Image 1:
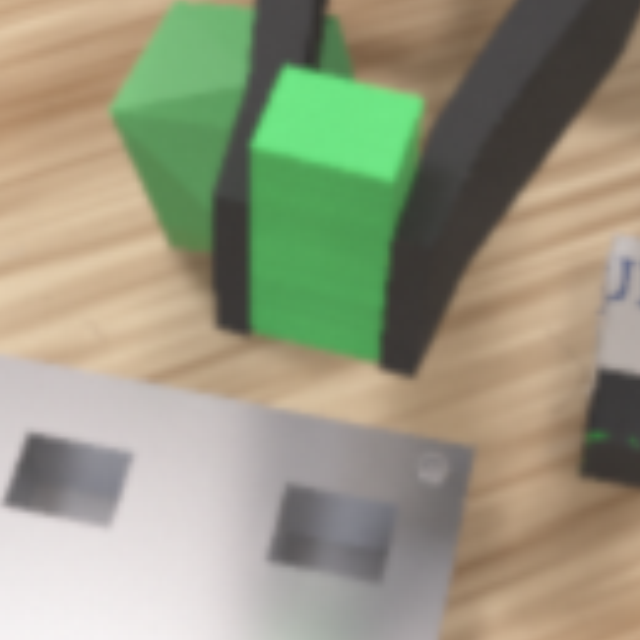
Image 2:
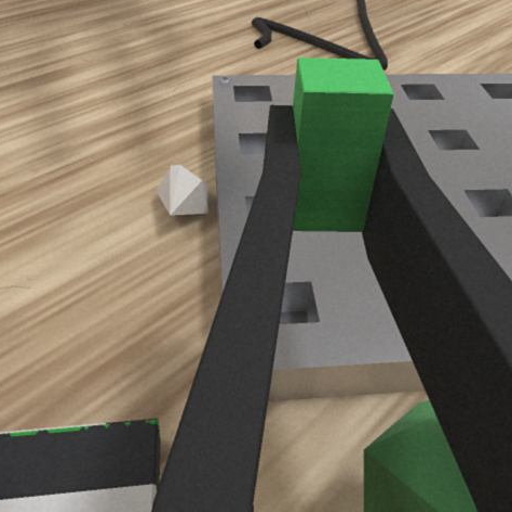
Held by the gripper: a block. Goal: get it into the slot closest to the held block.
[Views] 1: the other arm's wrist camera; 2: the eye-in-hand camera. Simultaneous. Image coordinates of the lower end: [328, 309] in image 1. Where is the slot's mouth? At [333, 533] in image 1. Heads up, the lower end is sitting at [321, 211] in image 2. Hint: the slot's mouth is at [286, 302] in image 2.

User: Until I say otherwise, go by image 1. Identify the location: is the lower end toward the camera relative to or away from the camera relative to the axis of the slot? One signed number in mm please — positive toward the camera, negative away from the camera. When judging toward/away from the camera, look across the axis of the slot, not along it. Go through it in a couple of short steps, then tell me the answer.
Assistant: Image 1: lower end at [328, 309], slot at [333, 533]
Image 2: lower end at [321, 211], slot at [286, 302]
Let g be the gap along the axis, d the offset away from image 1's camera, and s the offset to the right in image 1
s ≈ -2.2 mm
In image 1 it looks 26.7 mm out along the axis: 0.49 g + 0.87 d + 0.01 s = 26.7
In image 2 it looks 19.5 mm out along the axis: 0.59 g - 0.74 d - 0.33 s = 19.5
Solving: g = 41.2 mm, d = 7.5 mm
Answer: -7.5
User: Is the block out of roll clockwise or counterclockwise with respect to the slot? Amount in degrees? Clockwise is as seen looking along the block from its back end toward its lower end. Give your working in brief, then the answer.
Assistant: Across its lower end, its midline runs from [267, 294] to [390, 325]
Matched to the slot, that would run from [266, 297] to [391, 321]
So it's rolled about 4° clockwise
Answer: Clockwise, 4°
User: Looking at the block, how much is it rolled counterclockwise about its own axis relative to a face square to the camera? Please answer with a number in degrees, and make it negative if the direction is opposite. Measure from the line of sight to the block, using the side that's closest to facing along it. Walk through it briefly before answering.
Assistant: Across its lower end, its midline runs from [267, 294] to [390, 325]
Square to the camera, that would run from [264, 306] to [392, 312]
So it's rolled about 14° clockwise
Answer: -14
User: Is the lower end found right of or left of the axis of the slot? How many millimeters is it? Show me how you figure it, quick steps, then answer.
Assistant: Lower end at [328, 309], slot at [333, 533]
Gap along the axis ≈ 41.4 mm
Pushed straight in, it lands at [320, 486]
Its miss has a component of 15.7 px left
Scale that way ≈ 7.18 px/mm
Offset = 15.7 / 7.18 = 2.2 mm
Answer: Left, 2.2 mm
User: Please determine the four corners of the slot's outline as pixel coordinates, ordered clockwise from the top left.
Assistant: [286, 482], [399, 505], [381, 584], [265, 561]
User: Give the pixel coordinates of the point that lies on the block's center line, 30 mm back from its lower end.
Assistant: [337, 144]
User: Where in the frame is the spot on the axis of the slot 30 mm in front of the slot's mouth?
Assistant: [340, 413]
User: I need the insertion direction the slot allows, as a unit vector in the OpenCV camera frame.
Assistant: [-0.04, 0.54, 0.84]
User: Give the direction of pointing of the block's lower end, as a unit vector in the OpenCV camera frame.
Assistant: [-0.04, 0.52, 0.85]
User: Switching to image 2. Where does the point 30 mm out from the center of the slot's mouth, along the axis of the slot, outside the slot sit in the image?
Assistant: [296, 225]
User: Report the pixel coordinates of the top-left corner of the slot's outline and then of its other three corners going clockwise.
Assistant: [254, 284], [311, 281], [320, 322], [259, 325]
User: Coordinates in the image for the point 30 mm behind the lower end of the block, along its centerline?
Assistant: [340, 91]
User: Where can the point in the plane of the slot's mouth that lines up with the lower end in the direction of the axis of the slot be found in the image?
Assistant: [302, 324]
